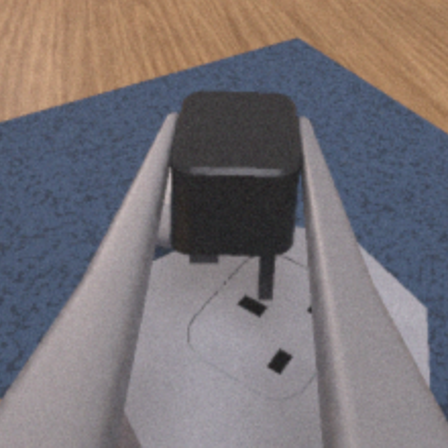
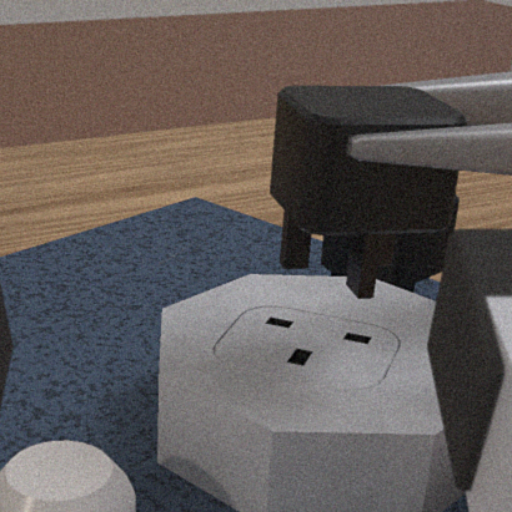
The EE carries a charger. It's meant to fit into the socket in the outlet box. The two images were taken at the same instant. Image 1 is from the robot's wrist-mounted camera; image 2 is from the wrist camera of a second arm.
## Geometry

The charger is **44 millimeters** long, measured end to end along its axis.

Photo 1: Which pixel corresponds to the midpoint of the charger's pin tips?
(231, 260)
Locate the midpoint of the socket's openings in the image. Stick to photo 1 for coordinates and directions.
(272, 317)
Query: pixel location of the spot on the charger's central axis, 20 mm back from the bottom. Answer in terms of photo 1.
(234, 200)
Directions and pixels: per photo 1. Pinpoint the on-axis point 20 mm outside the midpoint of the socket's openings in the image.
(276, 261)
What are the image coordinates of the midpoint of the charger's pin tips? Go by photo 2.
(348, 280)
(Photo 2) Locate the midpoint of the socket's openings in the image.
(308, 344)
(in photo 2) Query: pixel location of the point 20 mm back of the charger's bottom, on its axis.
(358, 201)
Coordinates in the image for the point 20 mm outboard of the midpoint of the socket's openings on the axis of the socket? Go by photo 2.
(314, 275)
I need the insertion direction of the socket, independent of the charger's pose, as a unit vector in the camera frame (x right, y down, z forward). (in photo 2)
[-0.04, 0.89, 0.46]
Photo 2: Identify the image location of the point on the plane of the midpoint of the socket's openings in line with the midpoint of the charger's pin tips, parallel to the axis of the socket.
(338, 367)
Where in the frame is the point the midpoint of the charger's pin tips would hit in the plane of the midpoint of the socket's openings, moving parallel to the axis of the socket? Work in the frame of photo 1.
(227, 328)
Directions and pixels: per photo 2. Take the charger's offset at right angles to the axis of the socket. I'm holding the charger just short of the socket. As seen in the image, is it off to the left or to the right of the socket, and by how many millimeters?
To the right, 8 mm
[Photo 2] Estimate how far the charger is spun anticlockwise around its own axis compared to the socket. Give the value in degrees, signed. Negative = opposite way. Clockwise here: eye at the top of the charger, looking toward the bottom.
+34
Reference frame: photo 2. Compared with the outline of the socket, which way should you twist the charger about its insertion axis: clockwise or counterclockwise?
Twist it clockwise.
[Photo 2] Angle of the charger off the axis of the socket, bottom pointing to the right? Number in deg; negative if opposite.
-1
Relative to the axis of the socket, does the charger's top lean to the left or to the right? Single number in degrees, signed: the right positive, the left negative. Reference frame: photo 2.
+1
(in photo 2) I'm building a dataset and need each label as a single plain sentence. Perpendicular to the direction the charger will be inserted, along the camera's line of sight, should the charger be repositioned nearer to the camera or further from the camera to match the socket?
It should be repositioned further from the camera.
